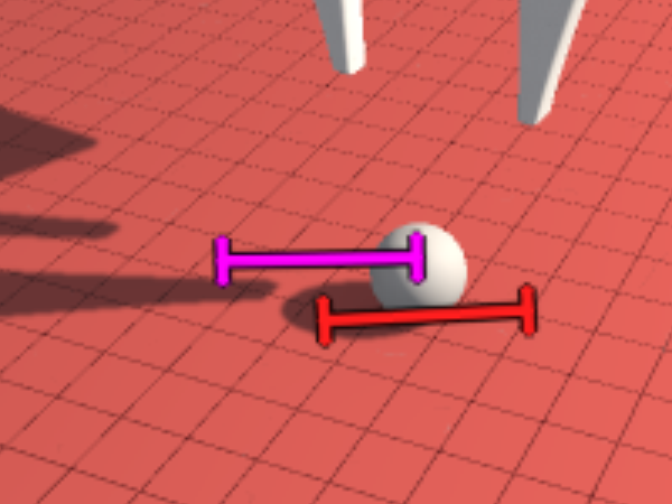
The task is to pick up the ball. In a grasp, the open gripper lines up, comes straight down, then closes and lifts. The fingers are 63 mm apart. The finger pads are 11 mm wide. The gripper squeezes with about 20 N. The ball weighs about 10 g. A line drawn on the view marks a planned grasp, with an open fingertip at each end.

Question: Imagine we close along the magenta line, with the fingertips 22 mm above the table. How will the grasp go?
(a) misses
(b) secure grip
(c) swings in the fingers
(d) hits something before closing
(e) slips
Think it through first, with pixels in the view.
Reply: Open fingertips: (222, 261) and (417, 257)
Way in: a finger hits the ball at (418, 230).
Answer: d
